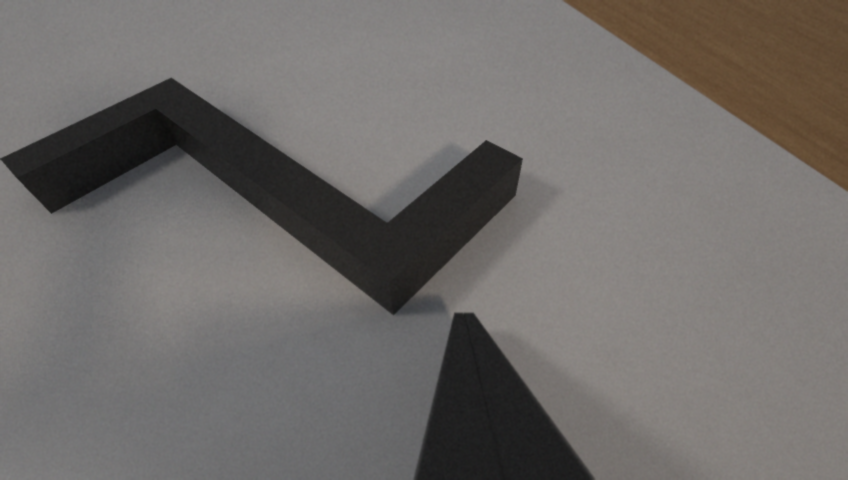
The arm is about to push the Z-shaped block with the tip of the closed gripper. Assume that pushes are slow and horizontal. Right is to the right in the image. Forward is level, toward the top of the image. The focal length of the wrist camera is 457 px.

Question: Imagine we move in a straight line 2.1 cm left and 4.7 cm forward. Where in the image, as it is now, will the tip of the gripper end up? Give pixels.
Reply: (398, 212)

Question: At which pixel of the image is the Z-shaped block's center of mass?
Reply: (264, 177)

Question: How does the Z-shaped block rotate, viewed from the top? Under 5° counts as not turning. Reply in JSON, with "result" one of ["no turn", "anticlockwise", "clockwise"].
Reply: {"result": "anticlockwise"}

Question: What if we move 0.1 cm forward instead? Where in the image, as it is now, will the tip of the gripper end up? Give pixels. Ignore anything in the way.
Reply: (462, 329)
